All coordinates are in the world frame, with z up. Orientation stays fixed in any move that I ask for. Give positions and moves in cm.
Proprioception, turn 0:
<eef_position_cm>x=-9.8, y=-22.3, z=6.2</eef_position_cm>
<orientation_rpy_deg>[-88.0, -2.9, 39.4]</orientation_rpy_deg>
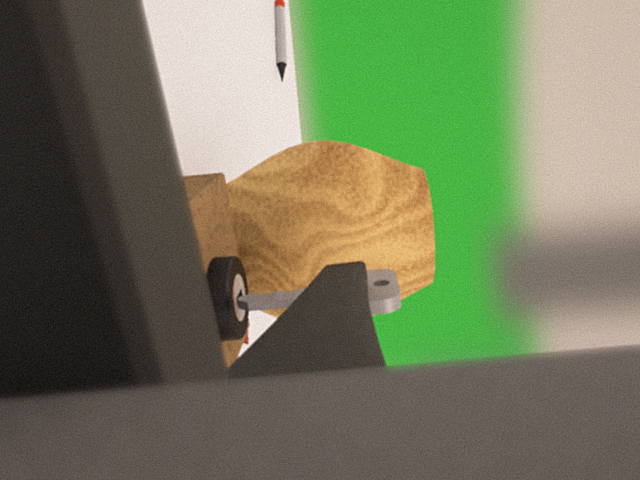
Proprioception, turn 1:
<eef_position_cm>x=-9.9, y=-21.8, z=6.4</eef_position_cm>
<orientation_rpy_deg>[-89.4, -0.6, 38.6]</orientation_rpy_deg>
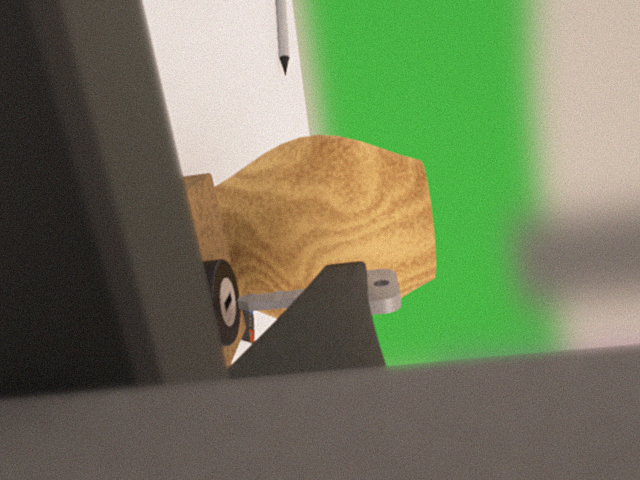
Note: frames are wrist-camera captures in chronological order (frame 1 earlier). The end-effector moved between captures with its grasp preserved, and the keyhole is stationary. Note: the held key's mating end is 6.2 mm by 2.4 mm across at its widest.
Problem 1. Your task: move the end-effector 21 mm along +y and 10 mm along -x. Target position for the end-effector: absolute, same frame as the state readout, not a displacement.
x=-10.9, y=-19.7, z=6.4

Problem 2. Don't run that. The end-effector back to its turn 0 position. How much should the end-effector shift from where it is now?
x=0.1, y=-0.5, z=-0.2

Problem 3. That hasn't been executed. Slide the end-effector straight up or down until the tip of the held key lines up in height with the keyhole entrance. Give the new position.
x=-9.9, y=-21.8, z=6.1
